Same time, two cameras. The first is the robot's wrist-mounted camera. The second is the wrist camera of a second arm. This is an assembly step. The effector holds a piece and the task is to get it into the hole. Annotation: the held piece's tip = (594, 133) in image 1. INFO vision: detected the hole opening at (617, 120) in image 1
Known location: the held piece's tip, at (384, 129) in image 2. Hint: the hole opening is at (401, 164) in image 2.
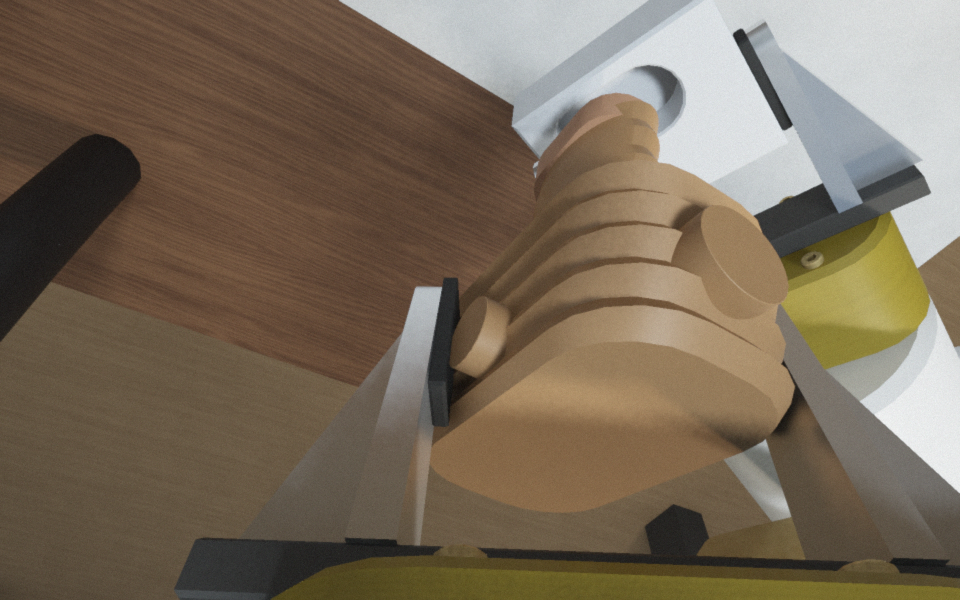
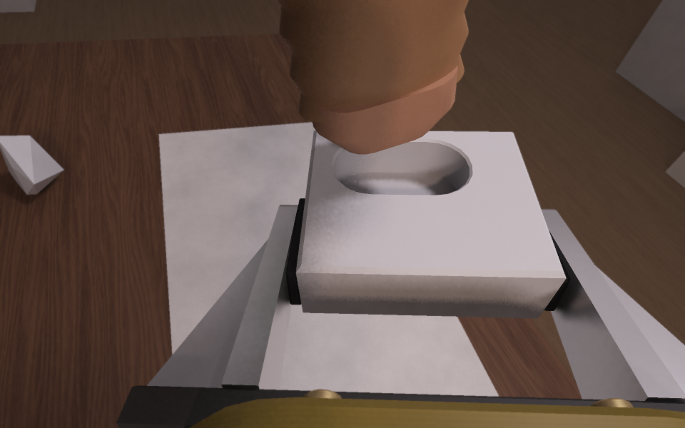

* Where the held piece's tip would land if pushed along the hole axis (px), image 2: (382, 153)
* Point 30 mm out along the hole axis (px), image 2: (417, 32)
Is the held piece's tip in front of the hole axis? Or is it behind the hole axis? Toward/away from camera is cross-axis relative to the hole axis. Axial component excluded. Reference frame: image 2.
Behind
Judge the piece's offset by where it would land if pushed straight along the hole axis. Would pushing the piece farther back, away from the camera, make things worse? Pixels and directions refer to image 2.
Yes
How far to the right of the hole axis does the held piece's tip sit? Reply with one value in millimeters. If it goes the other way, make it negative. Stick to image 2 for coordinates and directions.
-4.4
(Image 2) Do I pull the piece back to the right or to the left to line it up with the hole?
right
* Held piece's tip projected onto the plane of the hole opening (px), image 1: (593, 118)
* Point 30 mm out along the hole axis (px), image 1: (627, 197)
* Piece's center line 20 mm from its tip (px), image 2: (379, 43)
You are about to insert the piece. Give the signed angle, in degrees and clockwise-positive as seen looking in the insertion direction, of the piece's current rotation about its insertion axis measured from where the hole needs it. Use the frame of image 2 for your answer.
-20°
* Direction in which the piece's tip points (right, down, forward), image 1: [0.15, -0.77, 0.63]
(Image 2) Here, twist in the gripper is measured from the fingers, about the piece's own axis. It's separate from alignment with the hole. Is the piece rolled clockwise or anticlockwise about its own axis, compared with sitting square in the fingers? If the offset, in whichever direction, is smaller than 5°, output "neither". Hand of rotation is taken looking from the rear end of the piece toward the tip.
Clockwise
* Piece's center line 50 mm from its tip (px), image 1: (585, 310)
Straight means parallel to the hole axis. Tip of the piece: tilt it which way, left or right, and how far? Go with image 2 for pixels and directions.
6° to the left
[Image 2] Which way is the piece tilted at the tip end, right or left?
Right
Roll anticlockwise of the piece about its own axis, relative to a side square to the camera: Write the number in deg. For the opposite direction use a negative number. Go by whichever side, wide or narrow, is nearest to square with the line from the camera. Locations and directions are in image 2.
19
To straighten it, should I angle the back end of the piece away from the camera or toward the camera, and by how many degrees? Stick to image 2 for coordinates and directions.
Away from the camera, 3 degrees
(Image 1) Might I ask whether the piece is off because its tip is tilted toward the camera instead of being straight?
Yes
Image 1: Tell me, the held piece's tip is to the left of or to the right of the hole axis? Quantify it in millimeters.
Left, 5.2 mm
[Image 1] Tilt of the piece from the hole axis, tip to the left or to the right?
Right
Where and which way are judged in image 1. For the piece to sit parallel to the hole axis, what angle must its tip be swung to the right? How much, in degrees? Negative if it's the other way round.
-4
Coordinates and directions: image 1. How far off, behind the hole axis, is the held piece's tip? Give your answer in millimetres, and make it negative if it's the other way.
-1.4
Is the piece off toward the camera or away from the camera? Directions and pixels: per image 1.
toward the camera
